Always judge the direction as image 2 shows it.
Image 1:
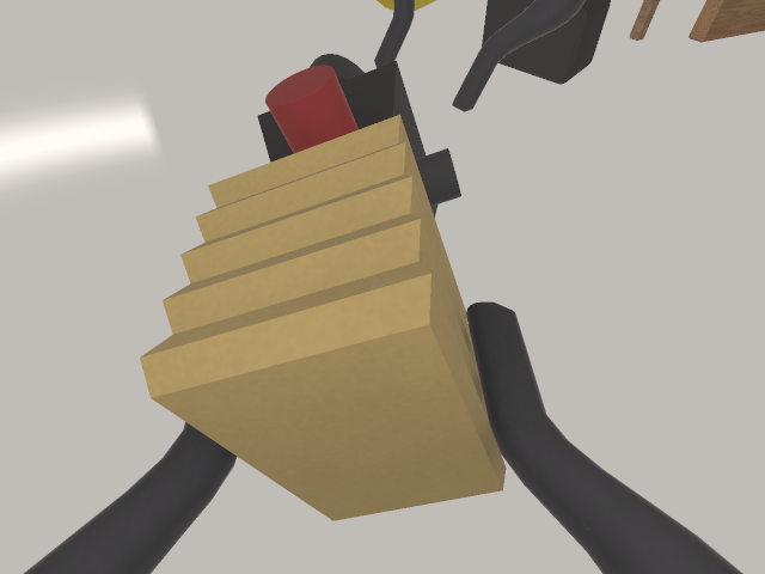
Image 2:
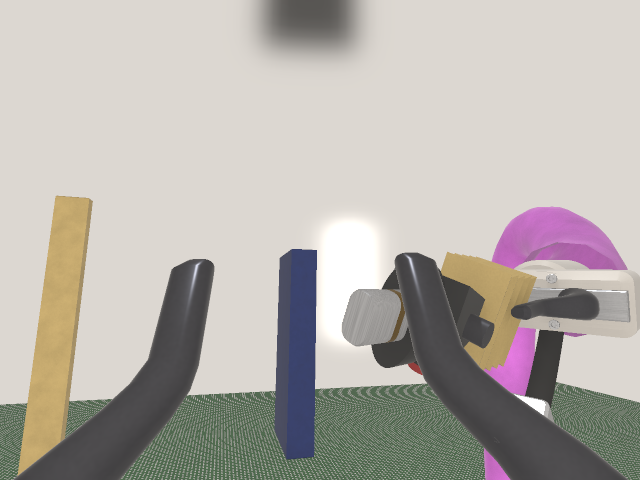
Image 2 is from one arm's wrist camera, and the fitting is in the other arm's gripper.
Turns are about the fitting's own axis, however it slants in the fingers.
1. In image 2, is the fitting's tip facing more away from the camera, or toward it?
Toward
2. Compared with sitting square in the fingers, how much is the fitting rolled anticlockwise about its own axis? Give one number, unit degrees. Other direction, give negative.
-20.0
